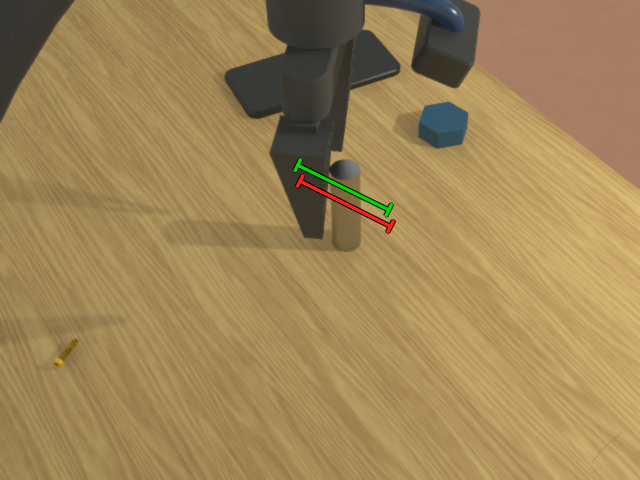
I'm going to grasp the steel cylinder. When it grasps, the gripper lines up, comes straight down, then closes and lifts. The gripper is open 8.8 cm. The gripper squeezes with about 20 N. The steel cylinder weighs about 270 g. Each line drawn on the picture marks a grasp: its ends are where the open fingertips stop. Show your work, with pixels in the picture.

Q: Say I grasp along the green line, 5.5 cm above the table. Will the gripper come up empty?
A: Open fingertips: (297, 165) and (388, 209)
Way in: clear.
The fingers overlap it by 2.4 cm from their tips.
Width at the pads: 2.4 cm
Once gripped, the pads press on it head-on.
Weight: about 270 g
Center of mass: (345, 206), 0.4 cm horizontally from the middle of where it's gripped
The pads can hold that.
Answer: No.
